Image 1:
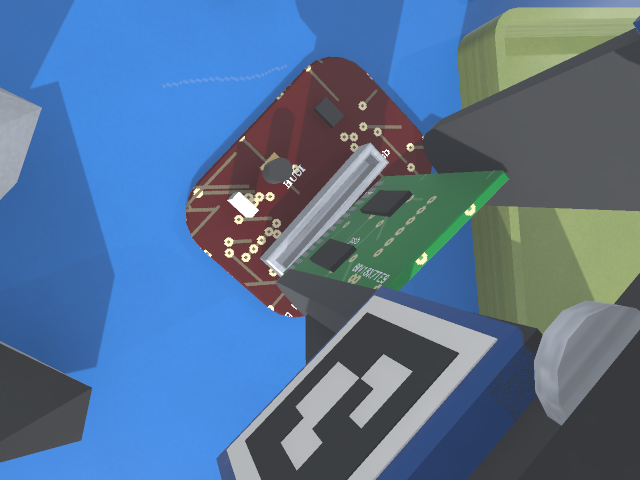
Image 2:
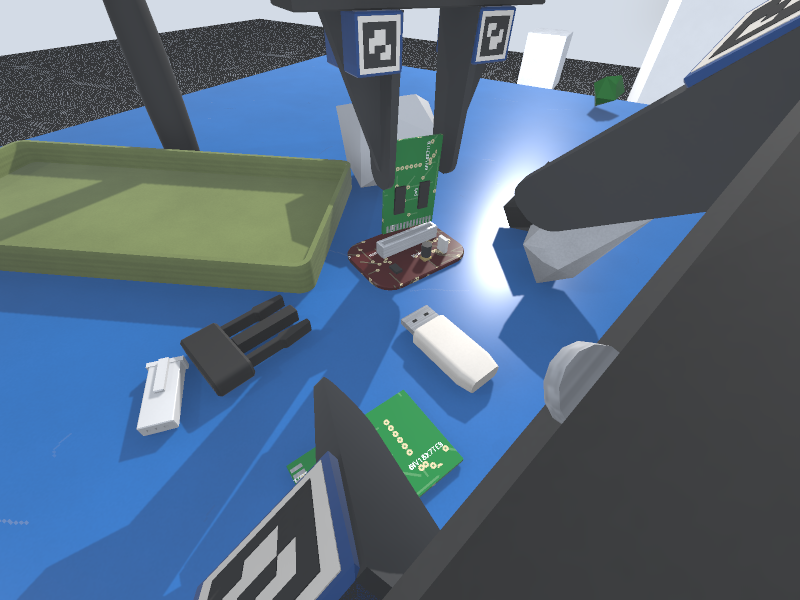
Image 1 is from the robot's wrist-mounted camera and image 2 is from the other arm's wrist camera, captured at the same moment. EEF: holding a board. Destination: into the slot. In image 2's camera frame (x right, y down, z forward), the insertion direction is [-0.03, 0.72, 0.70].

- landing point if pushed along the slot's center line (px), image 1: (333, 226)
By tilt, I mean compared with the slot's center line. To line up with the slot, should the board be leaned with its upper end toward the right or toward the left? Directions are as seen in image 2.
Its upper end should be leaned toward the left.
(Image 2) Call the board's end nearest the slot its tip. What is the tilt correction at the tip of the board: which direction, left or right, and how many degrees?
Right, 2°
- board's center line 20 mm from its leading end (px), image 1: (369, 234)
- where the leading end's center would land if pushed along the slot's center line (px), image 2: (407, 229)
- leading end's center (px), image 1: (335, 226)
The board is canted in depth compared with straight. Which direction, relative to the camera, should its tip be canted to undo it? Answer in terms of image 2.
Away from the camera
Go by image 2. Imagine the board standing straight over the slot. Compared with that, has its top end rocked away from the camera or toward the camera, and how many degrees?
Away from the camera, 3 degrees.
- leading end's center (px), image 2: (407, 227)
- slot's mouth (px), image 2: (407, 233)
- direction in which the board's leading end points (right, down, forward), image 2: [-0.06, 0.75, 0.66]
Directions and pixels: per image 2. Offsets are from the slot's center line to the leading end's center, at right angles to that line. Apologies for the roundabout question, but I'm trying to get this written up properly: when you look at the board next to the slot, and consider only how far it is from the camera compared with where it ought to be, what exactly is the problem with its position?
It's too far from the camera
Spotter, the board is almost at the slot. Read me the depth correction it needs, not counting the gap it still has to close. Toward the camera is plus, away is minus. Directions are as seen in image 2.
+4 mm
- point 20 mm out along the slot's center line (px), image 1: (364, 208)
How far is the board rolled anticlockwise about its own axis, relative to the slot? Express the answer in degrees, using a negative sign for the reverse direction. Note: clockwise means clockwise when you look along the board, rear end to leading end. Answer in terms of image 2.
-4
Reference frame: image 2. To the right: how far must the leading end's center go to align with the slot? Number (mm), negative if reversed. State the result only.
0
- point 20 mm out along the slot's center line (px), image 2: (409, 197)
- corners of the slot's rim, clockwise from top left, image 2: (381, 241), (429, 222), (432, 225), (384, 244)
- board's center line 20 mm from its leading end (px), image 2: (410, 190)
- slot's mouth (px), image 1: (329, 209)
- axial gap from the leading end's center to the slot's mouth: 1 mm
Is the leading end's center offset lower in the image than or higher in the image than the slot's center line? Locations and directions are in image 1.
lower
